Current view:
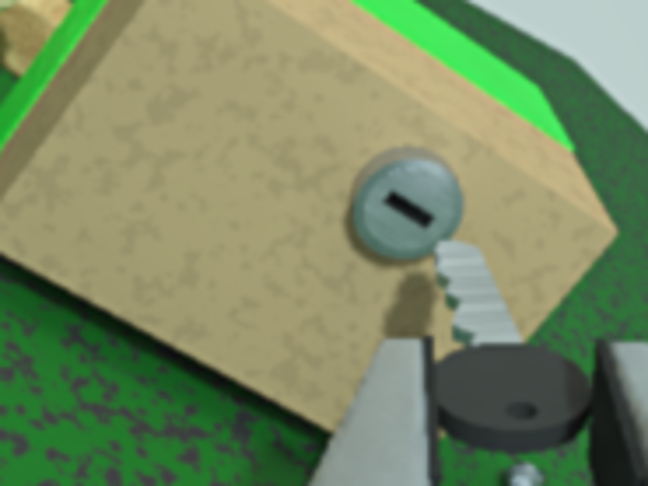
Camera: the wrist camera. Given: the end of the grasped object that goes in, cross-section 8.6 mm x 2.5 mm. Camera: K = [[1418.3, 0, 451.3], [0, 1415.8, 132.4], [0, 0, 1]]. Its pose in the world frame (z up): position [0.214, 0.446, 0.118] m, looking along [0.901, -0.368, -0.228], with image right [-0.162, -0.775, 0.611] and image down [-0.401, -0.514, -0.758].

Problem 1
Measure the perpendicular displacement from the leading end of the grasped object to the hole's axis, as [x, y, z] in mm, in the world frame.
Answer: [0.0, 4.8, -1.3]
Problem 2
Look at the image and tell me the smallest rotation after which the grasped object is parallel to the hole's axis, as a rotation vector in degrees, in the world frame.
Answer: [0, -2, -1]
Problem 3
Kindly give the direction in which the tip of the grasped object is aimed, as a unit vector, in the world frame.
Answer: [1.00, 0.01, -0.04]
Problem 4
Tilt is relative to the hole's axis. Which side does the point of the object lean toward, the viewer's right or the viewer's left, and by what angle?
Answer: The viewer's left, 2°
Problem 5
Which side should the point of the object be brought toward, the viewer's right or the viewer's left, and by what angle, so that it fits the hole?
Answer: The viewer's right, 2°
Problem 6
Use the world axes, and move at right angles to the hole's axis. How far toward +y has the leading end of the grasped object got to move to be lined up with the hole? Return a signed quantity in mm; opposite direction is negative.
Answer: 4.8
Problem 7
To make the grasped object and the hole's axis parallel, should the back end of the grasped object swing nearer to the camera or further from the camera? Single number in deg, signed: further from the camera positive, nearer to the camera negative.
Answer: 1
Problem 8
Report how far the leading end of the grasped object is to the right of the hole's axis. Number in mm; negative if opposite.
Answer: 3.9
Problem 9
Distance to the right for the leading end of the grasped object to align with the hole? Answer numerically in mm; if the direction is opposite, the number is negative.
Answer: -3.9
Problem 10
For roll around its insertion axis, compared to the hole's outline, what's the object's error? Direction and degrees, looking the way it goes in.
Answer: Counterclockwise 36°
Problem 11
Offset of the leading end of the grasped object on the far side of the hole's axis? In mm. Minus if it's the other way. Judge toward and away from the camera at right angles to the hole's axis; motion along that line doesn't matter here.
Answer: 3.1
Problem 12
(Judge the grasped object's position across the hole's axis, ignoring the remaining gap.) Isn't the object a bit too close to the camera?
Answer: No
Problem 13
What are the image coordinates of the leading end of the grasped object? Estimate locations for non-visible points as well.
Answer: [447, 247]
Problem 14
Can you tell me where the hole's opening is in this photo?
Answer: [409, 209]
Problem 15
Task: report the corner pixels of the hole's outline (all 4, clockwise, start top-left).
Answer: [392, 189], [436, 216], [425, 229], [381, 202]
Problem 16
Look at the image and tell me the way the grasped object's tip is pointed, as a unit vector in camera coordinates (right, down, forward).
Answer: [-0.19, -0.38, 0.91]
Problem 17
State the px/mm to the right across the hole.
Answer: 6.3
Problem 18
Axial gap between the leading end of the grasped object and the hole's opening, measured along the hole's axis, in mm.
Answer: 9.9 mm
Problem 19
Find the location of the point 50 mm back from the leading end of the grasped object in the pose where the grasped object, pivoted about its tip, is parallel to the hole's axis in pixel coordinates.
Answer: [512, 440]
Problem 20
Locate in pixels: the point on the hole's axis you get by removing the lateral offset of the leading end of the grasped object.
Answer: [417, 238]
